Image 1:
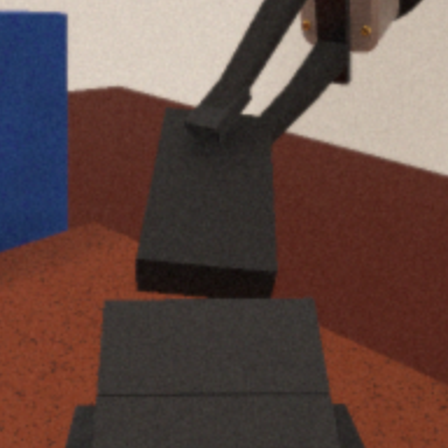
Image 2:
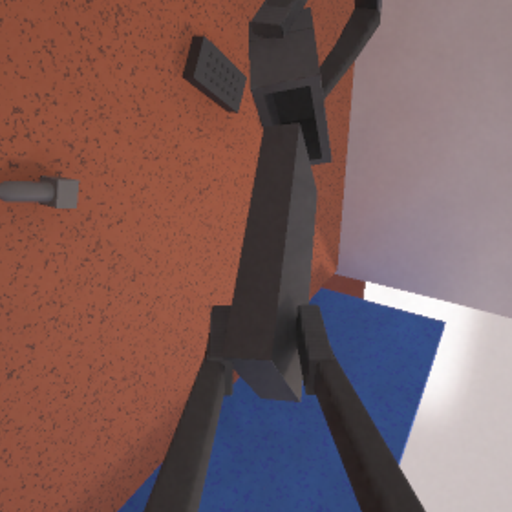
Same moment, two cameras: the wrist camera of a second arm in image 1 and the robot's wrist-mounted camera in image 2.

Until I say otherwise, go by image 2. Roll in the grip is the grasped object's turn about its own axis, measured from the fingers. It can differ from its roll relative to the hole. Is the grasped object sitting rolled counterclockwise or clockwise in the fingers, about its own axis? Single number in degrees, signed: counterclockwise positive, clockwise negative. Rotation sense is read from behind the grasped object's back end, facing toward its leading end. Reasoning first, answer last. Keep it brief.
Across its leading end, its midline runs from (276, 163) to (309, 160)
Square in the fingers, that would run from (275, 159) to (309, 163)
So it's rolled about 17° counterclockwise
So: +17

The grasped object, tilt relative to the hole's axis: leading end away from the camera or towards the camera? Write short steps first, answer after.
If it were straight, the grasped object would be seen about 52° from end-on
It's seen about 48° from end-on
Its back end leans 52 - 48 = 4° towards the camera, so its leading end points away from the camera
So: away

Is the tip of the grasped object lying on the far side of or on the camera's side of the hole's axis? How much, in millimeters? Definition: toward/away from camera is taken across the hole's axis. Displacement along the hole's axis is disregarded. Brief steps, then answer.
Image 2: leading end at (292, 161), hole at (295, 129)
Image 1: leading end at (204, 282), hole at (206, 326)
Let g be the gap along the axis, d the offset away from image 2's camera, and s the offset to the right in image 2
s ≈ -2.4 mm
In image 2 it looks 13.8 mm out along the axis: 0.75 g + 0.67 d + 0.01 s = 13.8
In image 1 it looks -0.1 mm across the axis (right is positive): -1.0 d - 0.03 s = -0.1
Solving: g = 18.3 mm, d = 0.2 mm
So: far side, 0.2 mm

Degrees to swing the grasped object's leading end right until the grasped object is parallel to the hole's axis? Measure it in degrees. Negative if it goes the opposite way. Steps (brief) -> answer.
Leading end at (292, 161)
50 mm back along its center line: (280, 260)
If it were straight, that would be at (301, 265)
The difference has a component of 20.1 px left
At about 2.65 px/mm, that's 20.1 / 2.65 = 7.6 mm
Its back end leans asin(7.6 / 50) = 9° that way, so its leading end points right
So: -9

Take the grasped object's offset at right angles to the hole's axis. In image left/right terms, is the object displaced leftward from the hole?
Yes

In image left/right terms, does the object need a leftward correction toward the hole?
No

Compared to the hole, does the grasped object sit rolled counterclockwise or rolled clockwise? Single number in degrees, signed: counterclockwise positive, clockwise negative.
+3

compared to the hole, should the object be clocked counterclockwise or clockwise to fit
clockwise
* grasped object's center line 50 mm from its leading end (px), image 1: (211, 189)
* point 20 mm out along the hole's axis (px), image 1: (204, 273)
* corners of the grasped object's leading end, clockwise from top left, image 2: (263, 126), (299, 122), (317, 192), (286, 193)
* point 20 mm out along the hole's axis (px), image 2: (298, 163)
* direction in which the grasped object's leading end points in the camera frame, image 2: [0.16, -0.82, 0.55]
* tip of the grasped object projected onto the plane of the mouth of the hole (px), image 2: (290, 130)
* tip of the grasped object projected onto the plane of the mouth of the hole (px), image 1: (206, 330)

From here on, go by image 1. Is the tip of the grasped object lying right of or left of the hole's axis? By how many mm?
left, 0.1 mm
